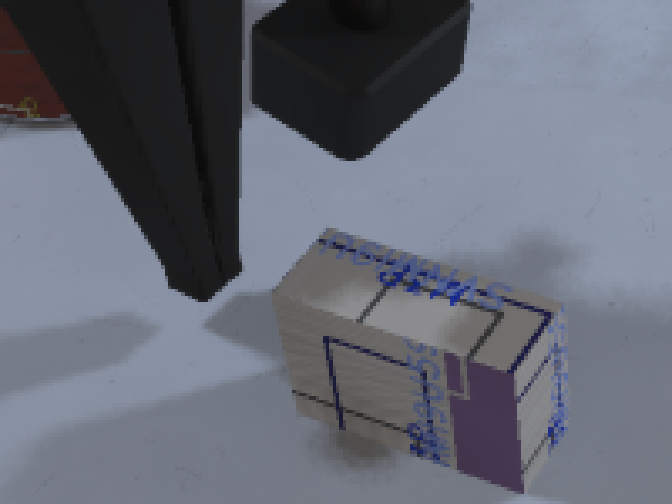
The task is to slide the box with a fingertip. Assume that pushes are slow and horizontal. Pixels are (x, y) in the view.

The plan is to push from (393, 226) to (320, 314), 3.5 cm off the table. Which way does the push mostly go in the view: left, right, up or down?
down

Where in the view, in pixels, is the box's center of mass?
(425, 360)

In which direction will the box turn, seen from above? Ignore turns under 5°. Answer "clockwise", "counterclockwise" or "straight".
counterclockwise
